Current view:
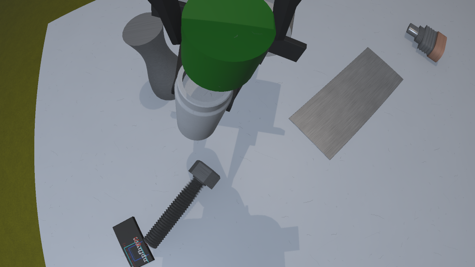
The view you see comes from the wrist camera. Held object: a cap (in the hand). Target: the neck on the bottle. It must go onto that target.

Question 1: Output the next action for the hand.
Move the cap 3.8 mm left and 2.0 mm toward the camera. Then slide it straight on.
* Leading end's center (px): (219, 56)
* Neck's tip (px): (206, 79)
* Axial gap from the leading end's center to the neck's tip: 27.5 mm
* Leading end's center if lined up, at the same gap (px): (211, 58)
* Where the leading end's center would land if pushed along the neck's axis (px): (213, 78)
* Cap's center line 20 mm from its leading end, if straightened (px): (225, 35)
